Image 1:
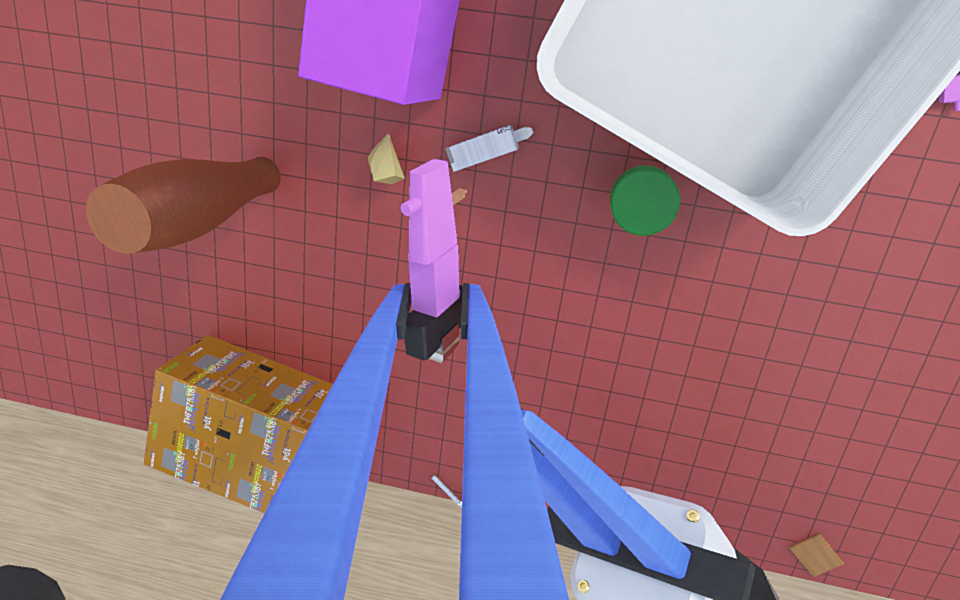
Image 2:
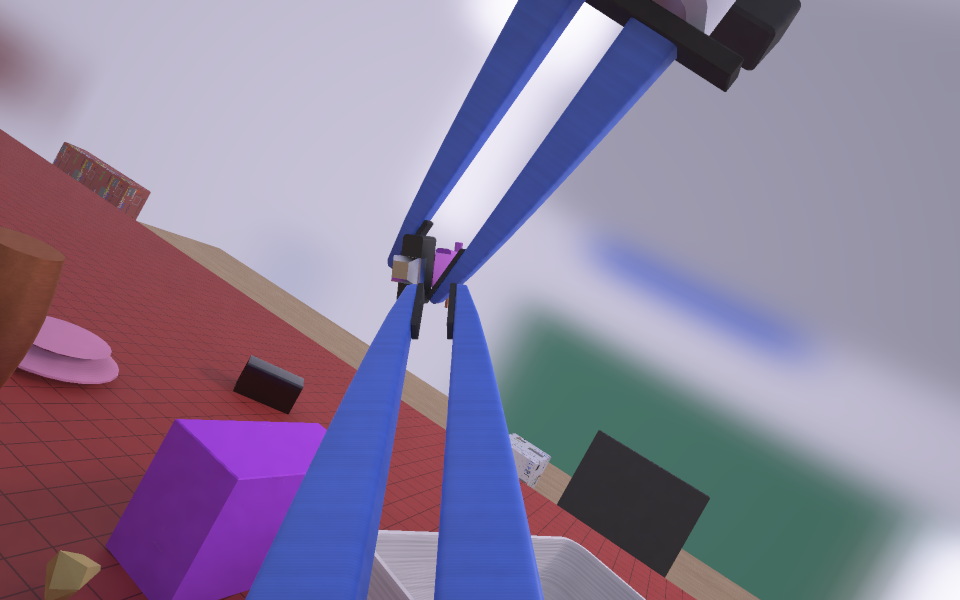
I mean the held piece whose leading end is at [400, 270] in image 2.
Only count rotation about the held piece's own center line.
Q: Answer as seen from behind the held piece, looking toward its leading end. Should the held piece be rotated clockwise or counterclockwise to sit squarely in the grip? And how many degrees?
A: counterclockwise, 30°

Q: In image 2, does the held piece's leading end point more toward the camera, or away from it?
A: toward

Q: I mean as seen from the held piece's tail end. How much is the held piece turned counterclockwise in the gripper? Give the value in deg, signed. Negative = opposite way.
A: -30

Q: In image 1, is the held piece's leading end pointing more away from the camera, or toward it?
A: away

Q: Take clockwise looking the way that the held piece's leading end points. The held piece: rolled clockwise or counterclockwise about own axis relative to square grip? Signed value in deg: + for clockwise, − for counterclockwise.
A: +30

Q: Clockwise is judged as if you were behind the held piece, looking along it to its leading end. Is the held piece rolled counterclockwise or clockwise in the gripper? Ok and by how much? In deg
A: clockwise, 30°
